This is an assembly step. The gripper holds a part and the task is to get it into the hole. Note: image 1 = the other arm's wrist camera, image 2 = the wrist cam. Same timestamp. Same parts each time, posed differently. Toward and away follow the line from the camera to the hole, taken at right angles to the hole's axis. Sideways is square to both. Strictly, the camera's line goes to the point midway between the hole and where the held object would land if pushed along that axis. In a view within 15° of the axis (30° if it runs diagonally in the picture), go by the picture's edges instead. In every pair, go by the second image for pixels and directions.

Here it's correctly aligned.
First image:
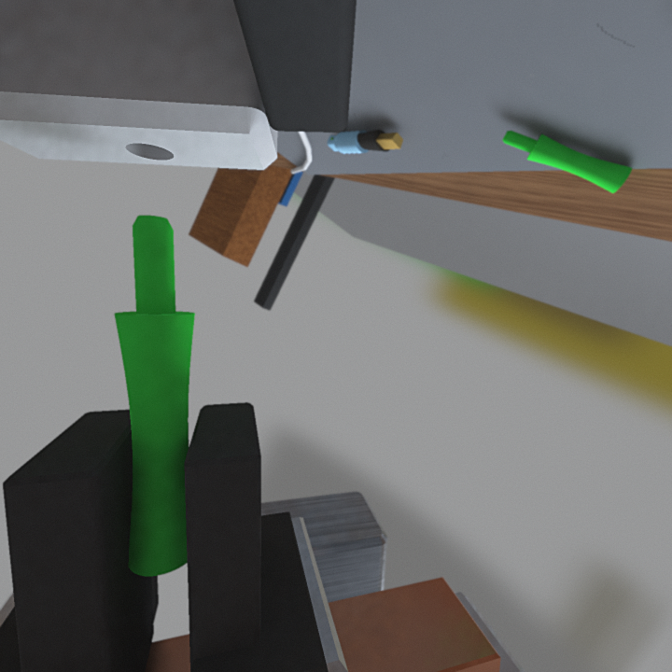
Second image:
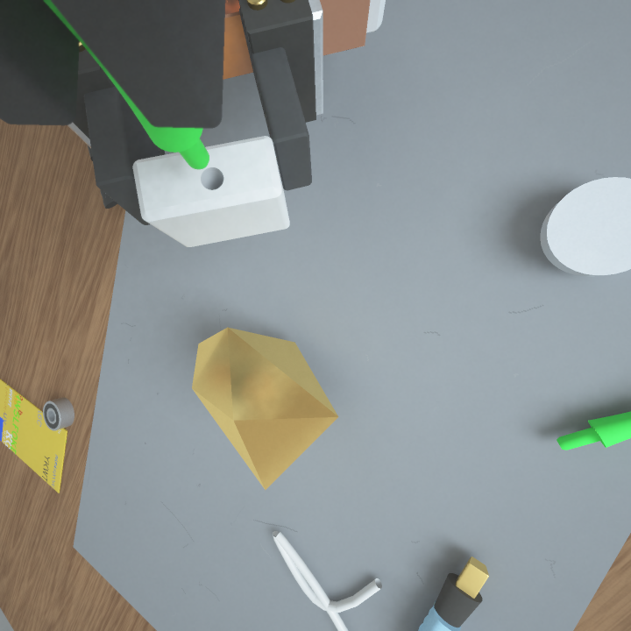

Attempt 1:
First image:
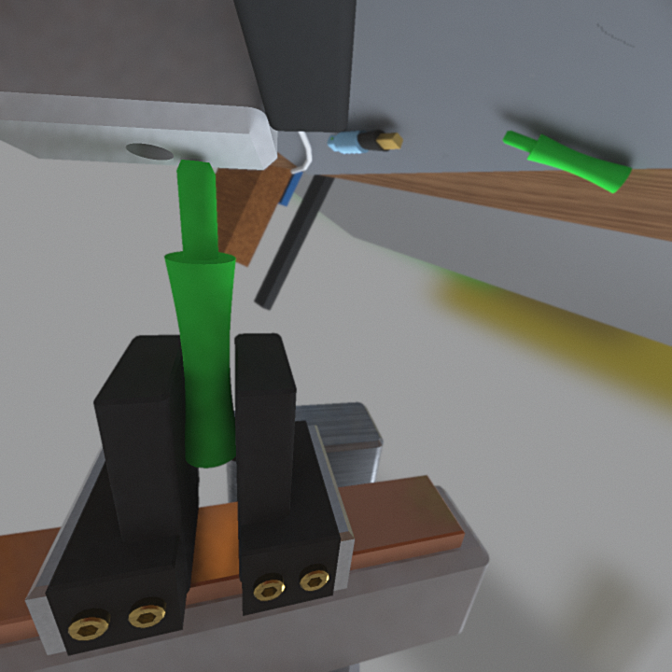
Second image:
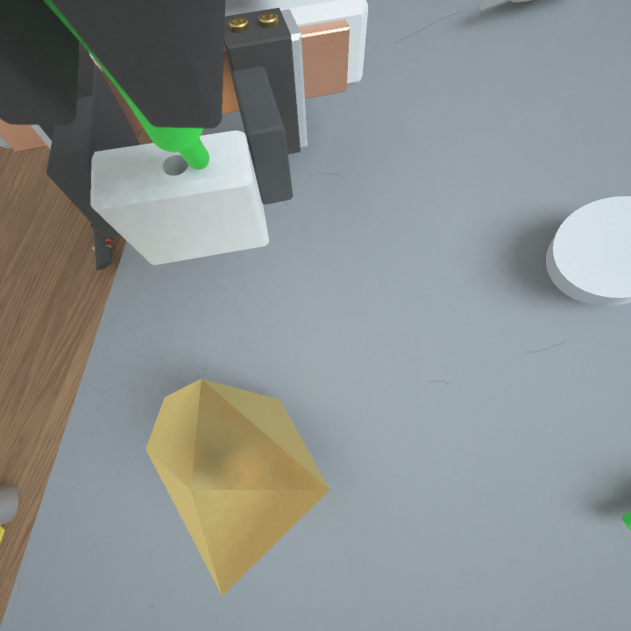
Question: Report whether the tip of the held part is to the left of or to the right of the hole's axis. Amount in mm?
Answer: Right, 5 mm
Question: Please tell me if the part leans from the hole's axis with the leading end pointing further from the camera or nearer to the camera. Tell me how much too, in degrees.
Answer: Further, 14°
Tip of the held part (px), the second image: (200, 161)
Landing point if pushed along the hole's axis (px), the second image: (201, 163)
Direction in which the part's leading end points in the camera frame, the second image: [0.00, 0.04, 1.00]

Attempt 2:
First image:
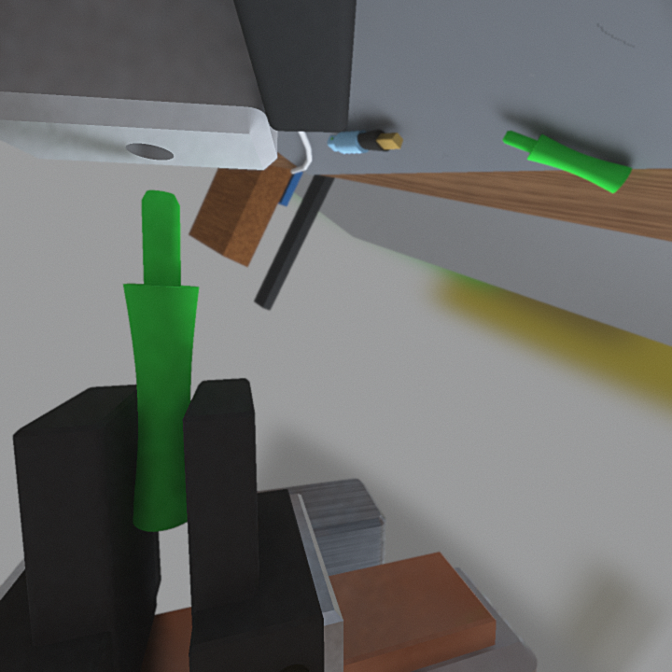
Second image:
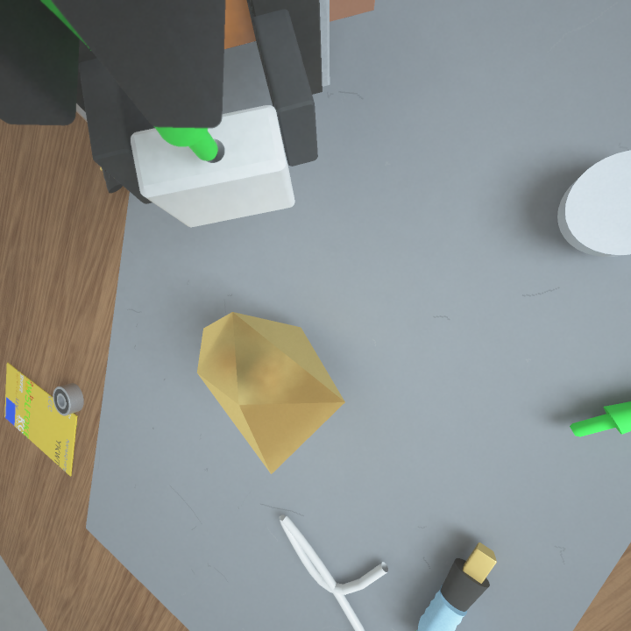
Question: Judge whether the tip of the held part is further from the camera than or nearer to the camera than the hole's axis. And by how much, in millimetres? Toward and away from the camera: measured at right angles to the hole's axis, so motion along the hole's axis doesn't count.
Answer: Nearer, 2 mm
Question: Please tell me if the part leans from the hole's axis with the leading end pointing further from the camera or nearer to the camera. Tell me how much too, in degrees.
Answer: Further, 1°
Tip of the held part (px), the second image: (208, 152)
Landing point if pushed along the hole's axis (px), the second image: (215, 161)
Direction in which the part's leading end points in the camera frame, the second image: [0.04, -0.03, 1.00]
